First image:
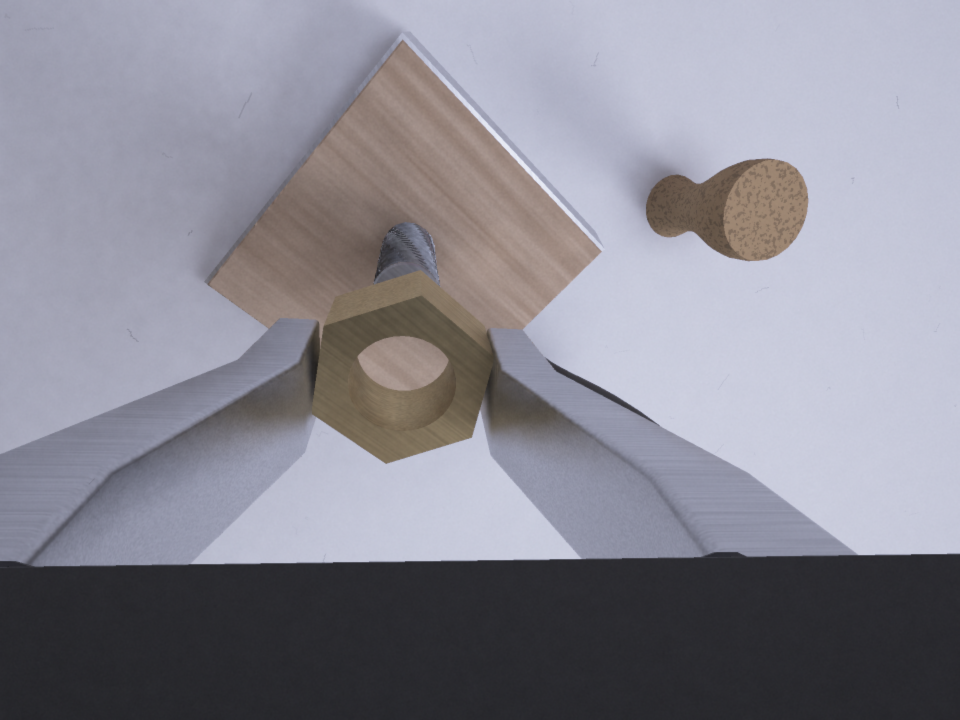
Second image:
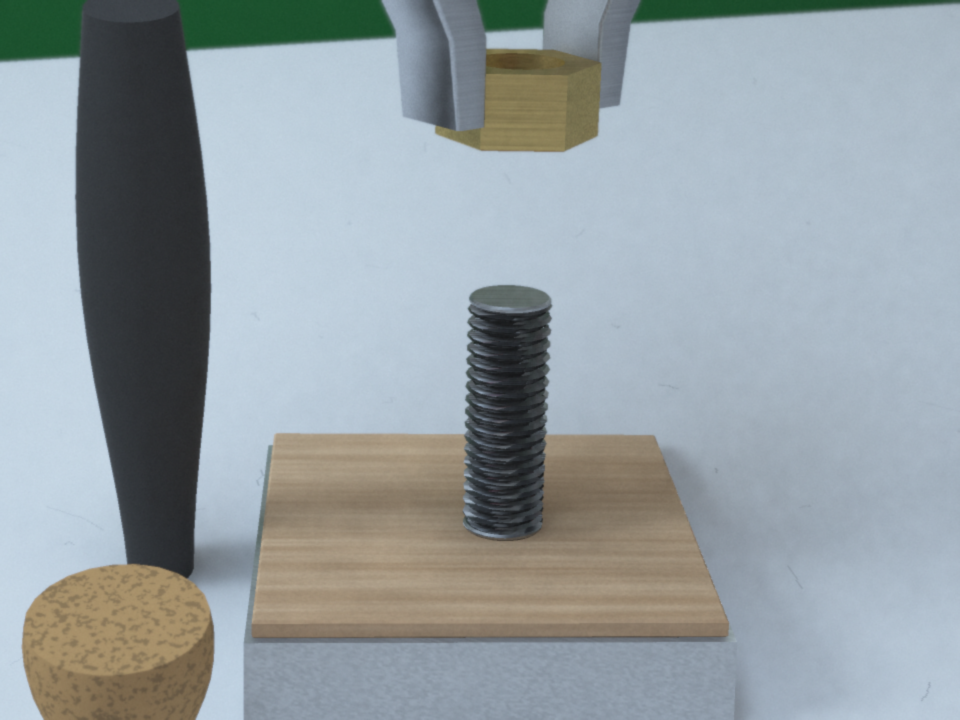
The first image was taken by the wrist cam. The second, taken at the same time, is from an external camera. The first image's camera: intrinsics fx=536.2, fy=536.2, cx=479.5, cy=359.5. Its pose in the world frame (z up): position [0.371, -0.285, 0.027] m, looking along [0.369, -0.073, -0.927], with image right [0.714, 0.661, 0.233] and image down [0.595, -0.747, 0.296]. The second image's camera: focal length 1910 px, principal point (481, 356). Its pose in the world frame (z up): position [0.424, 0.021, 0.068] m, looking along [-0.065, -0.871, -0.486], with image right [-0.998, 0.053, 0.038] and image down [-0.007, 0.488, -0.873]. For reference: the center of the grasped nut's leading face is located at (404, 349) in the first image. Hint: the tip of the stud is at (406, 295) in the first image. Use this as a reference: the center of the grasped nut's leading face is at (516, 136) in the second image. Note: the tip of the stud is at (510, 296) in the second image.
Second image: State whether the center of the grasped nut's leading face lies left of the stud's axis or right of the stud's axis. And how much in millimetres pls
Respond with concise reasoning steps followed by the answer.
Leading end at (516, 136), stud at (510, 296)
Gap along the axis ≈ 30.3 mm
Pushed straight on, it lands at (511, 296)
Its miss has a component of 0.9 px right
Scale that way ≈ 5.37 px/mm
Offset = 0.9 / 5.37 = 0.2 mm
Answer: Right, 0.2 mm

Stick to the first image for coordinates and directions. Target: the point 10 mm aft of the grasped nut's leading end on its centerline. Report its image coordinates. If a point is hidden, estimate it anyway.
(403, 375)

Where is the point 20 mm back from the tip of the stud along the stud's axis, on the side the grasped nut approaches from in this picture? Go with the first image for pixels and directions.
(405, 328)

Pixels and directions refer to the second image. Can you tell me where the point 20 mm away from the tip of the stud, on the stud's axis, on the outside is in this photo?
(513, 191)

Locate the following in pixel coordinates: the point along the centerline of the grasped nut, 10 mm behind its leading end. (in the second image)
(518, 81)

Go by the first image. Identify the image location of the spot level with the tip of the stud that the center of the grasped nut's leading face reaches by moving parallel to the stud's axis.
(406, 295)
